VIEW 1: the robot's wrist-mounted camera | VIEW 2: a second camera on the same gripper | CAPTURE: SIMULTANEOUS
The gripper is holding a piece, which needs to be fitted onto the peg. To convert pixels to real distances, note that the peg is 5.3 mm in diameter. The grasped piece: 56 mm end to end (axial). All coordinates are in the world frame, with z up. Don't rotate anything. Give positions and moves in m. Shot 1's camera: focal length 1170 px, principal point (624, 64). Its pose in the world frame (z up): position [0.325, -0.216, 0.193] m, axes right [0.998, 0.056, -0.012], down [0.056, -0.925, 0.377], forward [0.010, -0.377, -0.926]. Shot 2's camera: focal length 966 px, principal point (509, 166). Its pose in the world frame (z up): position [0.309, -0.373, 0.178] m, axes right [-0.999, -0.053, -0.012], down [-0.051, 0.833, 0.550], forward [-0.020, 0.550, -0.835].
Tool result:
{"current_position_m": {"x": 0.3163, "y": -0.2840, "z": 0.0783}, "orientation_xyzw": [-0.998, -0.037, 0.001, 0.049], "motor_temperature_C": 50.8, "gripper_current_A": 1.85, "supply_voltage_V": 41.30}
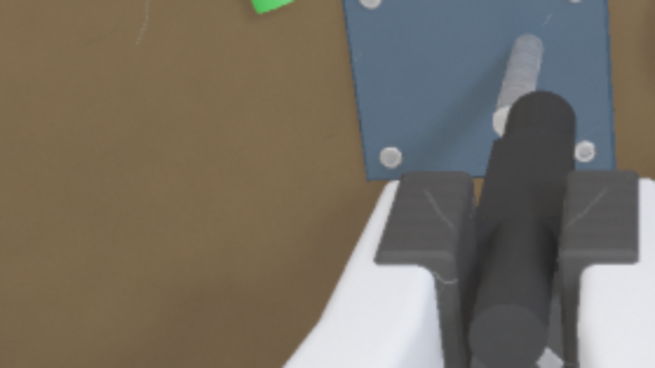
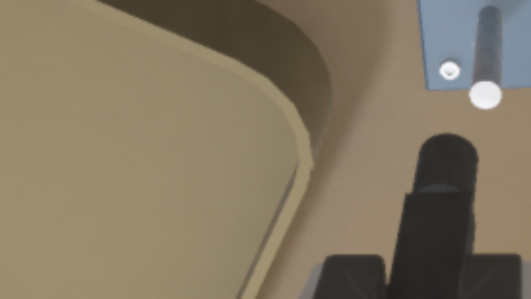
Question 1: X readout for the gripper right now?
0.3163 m
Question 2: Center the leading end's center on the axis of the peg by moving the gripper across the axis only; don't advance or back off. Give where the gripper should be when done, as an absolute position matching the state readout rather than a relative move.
{"x": 0.3108, "y": -0.2896, "z": 0.0783}
